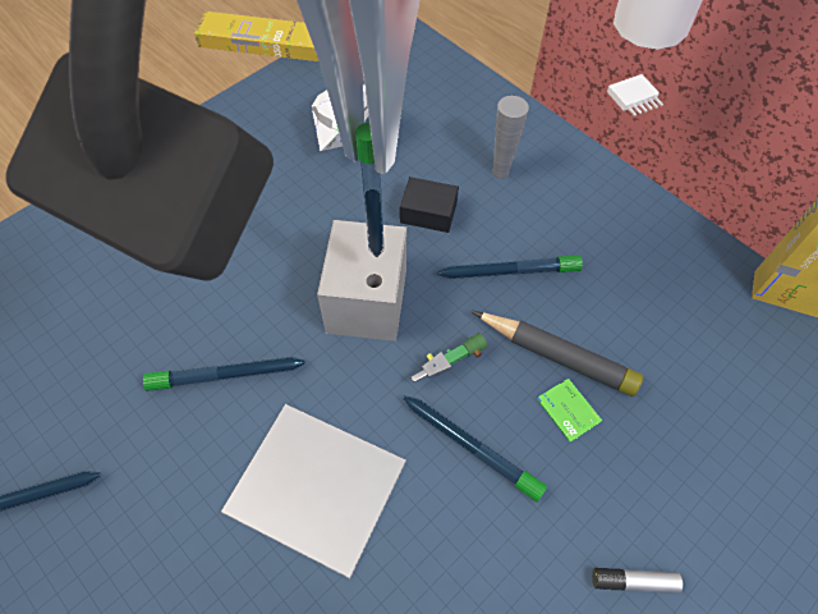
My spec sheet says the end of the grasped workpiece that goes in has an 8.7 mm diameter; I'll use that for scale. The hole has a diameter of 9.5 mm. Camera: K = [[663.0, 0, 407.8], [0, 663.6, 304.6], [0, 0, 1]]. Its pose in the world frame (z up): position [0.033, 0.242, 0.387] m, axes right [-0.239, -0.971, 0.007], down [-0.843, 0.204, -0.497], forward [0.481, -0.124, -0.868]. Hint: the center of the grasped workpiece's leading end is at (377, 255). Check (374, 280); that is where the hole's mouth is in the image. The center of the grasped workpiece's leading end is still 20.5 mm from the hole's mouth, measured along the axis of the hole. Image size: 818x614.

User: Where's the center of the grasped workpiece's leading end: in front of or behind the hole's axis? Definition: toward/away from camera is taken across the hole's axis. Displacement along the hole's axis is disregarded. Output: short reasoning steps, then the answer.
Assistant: Bottom at (377, 255), hole at (374, 280)
Gap along the axis ≈ 20.5 mm
Pushed straight in, it lands at (378, 275)
Its miss has a component of 4.9 px away from the viewer
Scale that way ≈ 1.46 px/mm
Offset = 4.9 / 1.46 = 3.4 mm
Final answer: behind

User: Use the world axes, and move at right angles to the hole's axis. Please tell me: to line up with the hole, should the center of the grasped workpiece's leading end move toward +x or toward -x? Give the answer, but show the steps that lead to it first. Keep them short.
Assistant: Move to the right ≈ -2.5 mm, along [-0.16, -0.99, 0.00]
Move away from the viewer ≈ -3.4 mm, along [0.99, -0.16, 0.00]
x: -2.5 × -0.16 + -3.4 × 0.99 = -3.0 mm
Final answer: -x

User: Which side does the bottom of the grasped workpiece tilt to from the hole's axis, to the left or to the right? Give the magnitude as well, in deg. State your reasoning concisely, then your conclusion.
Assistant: Bottom at (377, 255)
50 mm back along its center line: (372, 199)
If it were straight, that would be at (373, 198)
The difference has a component of 0.7 px to the left
At about 2.04 px/mm, that's 0.7 / 2.04 = 0.3 mm
Its rear end leans asin(0.3 / 50) = 0° that way
Final answer: 0°

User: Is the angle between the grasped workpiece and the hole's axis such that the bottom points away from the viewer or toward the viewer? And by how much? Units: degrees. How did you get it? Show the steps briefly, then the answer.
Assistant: If it were straight, the grasped workpiece would be seen about 34° from end-on
It's seen about 34° from end-on
Its rear end leans 34 - 34 = 0°
Final answer: 0°

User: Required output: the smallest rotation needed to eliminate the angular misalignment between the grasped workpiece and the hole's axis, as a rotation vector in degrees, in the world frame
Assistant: [0, 0, 0]

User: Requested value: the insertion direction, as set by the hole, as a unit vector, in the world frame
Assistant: [0.00, 0.00, -1.00]

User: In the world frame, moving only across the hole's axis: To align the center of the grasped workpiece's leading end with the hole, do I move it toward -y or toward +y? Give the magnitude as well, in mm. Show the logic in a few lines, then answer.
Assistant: Move to the right ≈ -2.5 mm, along [-0.16, -0.99, 0.00]
Move away from the viewer ≈ -3.4 mm, along [0.99, -0.16, 0.00]
y: -2.5 × -0.99 + -3.4 × -0.16 = 3.0 mm
Final answer: 3.0 mm +y
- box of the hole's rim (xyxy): [366, 273, 382, 287]
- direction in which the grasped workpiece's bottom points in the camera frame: [0.00, 0.49, 0.87]
